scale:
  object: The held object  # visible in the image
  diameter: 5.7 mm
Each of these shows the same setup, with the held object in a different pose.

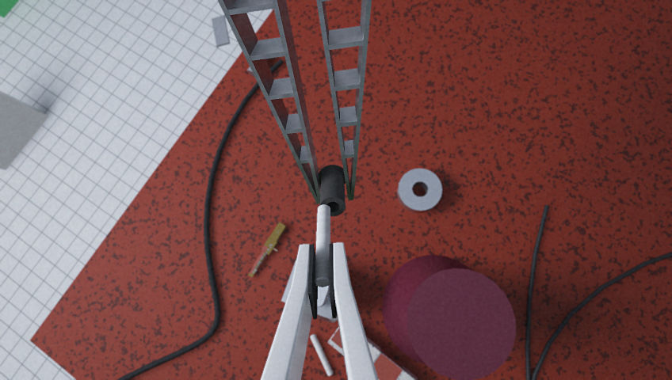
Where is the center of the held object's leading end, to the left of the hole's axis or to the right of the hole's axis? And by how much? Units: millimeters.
Left, 3.8 mm

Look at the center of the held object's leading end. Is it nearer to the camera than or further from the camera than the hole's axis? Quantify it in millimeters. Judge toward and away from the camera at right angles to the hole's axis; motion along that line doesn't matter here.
Further, 0.3 mm

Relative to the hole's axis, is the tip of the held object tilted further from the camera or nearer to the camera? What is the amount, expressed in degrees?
0.0°

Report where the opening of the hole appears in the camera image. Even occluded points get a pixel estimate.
[332, 207]

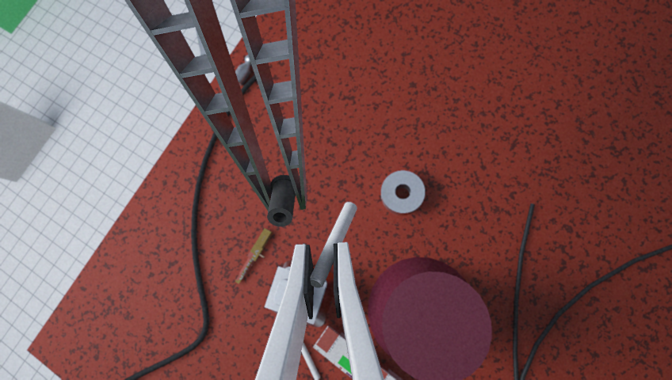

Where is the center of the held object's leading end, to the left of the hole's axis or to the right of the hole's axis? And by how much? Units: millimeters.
Right, 31.3 mm

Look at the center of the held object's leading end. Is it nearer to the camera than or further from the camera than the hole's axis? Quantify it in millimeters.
Nearer, 10.3 mm

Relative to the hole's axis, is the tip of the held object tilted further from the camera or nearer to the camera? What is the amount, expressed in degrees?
Nearer, 8.5°

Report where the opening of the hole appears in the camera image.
[279, 217]

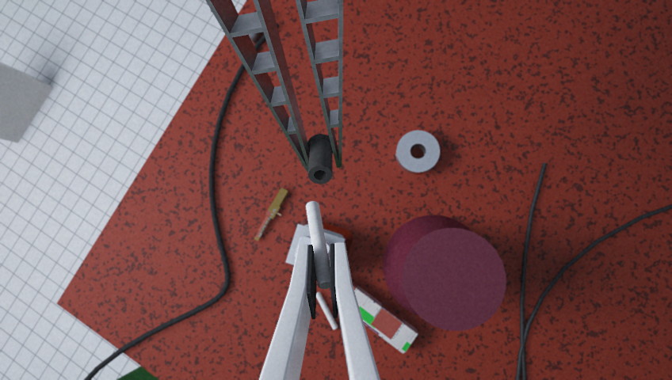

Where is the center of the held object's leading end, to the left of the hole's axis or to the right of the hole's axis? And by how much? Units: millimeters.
Left, 3.1 mm

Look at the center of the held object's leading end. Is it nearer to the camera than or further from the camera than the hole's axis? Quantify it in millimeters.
Further, 1.7 mm

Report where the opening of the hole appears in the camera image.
[320, 175]

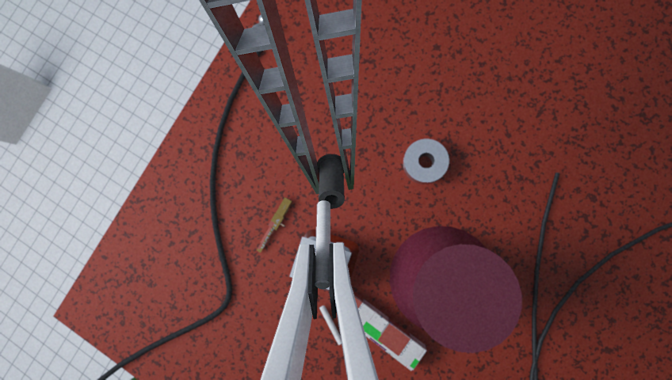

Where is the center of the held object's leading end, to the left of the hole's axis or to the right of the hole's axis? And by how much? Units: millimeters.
Left, 3.3 mm

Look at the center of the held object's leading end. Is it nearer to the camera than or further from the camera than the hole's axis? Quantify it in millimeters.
Further, 2.5 mm

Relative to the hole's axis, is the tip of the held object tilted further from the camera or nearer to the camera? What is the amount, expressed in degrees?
0.0°

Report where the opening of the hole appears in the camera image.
[331, 199]
